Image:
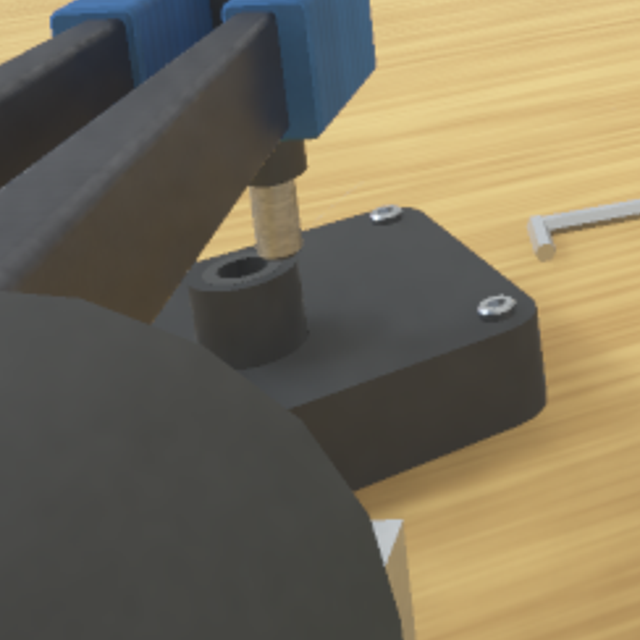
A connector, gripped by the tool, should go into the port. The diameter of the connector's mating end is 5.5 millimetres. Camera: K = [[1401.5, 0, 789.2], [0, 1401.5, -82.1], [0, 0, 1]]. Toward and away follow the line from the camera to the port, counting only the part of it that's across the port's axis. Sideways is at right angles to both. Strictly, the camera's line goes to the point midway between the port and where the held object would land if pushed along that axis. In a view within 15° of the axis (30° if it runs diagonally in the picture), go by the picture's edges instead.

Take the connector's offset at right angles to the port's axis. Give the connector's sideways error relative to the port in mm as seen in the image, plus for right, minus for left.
+5 mm
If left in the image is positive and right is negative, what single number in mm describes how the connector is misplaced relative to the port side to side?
-5 mm
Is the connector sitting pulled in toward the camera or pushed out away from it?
Pulled in toward the camera, 5 mm.
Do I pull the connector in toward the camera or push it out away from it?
Push it out away from the camera, 5 mm.
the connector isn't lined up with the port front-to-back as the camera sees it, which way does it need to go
back, away from the camera
